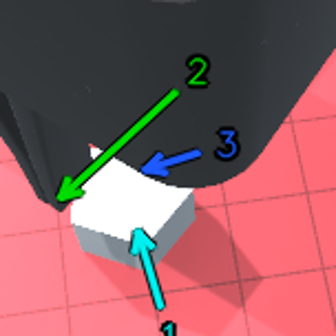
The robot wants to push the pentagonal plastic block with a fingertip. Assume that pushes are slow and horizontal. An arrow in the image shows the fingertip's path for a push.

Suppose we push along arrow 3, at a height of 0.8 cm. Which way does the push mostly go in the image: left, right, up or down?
left

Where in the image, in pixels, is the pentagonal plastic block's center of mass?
(130, 203)

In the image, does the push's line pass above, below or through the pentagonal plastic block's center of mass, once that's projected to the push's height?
Above it

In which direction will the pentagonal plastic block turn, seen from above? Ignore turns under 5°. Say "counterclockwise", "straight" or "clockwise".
counterclockwise
